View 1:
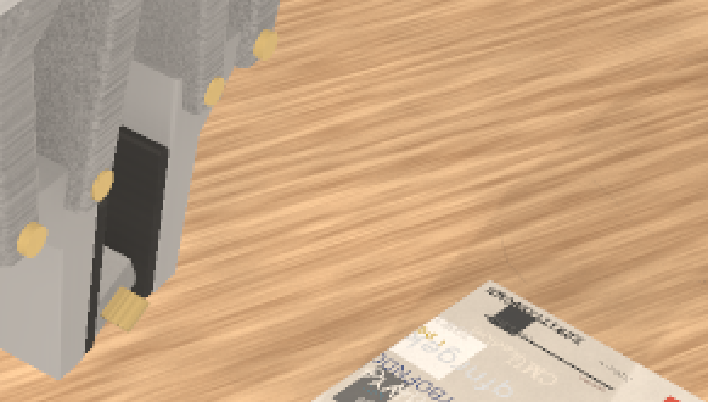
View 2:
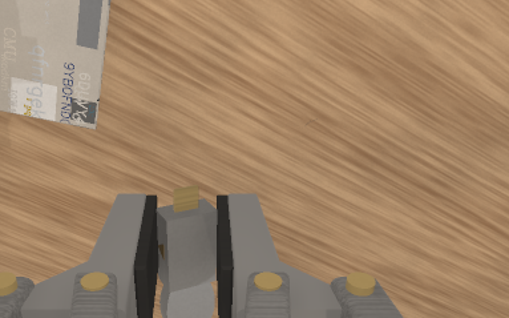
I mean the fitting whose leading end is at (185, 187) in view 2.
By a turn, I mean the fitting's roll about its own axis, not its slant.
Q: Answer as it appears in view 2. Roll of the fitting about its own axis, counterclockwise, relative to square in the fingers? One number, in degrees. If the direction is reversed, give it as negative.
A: 25
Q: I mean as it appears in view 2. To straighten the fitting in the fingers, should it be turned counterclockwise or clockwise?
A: clockwise
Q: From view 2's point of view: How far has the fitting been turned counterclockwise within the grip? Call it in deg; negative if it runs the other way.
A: 25
